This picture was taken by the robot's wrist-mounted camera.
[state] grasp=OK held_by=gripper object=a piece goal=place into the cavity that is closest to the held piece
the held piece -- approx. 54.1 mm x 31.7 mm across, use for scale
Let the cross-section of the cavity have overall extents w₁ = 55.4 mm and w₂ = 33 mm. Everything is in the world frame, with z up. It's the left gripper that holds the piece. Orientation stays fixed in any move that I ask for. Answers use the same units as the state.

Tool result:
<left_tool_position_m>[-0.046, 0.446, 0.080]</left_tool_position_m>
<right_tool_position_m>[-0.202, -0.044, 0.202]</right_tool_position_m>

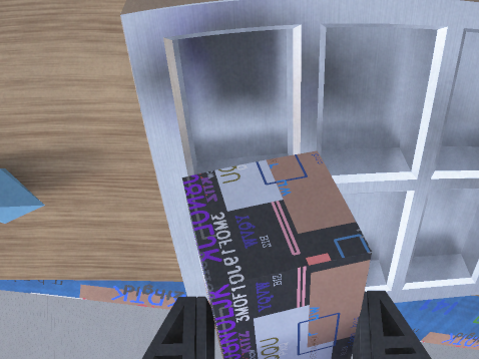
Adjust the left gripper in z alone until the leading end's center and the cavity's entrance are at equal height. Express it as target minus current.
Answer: [0.000, 0.000, -0.039]
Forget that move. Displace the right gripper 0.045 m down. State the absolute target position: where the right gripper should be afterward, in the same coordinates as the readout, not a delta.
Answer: [-0.202, -0.044, 0.157]
